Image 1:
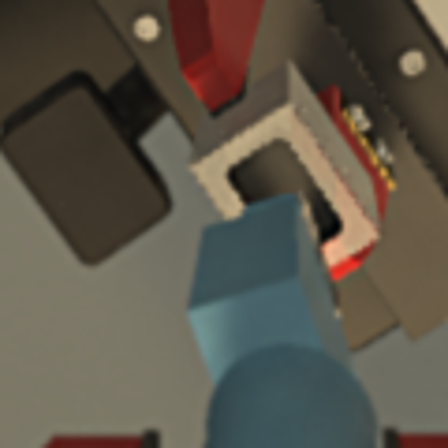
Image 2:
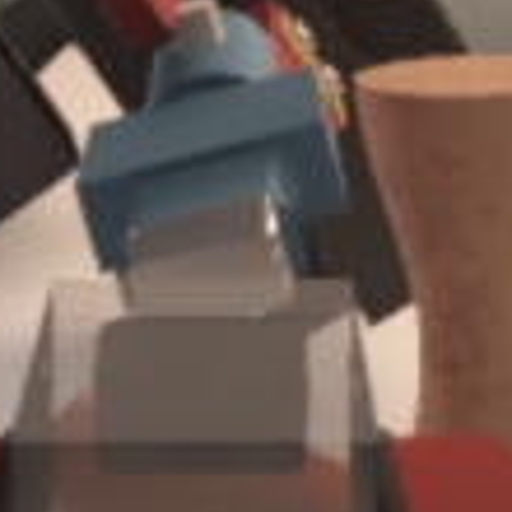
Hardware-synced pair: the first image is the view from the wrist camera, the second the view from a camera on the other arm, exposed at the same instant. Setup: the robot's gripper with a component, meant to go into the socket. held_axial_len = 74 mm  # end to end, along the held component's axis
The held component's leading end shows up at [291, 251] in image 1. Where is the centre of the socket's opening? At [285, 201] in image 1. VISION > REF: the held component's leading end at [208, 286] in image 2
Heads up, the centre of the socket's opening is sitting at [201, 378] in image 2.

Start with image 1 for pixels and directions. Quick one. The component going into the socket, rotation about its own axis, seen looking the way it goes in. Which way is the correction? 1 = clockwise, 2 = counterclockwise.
2
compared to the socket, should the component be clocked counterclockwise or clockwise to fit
counterclockwise
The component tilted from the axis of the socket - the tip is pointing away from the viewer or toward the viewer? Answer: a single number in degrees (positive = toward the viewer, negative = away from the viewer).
0
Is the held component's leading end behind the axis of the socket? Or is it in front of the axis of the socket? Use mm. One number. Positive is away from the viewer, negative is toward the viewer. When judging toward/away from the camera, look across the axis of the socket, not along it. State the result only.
0
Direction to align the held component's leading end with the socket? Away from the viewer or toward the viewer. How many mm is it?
0 mm
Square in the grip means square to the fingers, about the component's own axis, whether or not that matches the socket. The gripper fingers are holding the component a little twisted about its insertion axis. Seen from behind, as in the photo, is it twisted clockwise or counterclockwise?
Counterclockwise
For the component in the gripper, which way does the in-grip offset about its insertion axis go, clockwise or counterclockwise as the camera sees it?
counterclockwise
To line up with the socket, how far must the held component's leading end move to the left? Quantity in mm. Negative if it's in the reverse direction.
1
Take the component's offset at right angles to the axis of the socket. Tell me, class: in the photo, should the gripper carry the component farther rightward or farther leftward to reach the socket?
It should carry it farther leftward.
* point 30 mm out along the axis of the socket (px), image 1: [283, 293]
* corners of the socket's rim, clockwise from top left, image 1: [223, 172], [281, 134], [346, 229], [288, 266]
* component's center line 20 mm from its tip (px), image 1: [291, 323]
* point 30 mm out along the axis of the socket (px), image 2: [207, 227]
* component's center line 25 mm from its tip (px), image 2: [211, 186]
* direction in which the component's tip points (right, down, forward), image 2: [0.00, 0.18, -0.98]
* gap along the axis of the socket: 18 mm
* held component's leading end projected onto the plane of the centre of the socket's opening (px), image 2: [205, 388]
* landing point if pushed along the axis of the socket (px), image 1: [291, 199]
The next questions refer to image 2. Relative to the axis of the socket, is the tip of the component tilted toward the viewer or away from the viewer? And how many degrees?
0°
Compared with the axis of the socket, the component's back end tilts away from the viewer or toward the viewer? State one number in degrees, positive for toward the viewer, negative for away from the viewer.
0
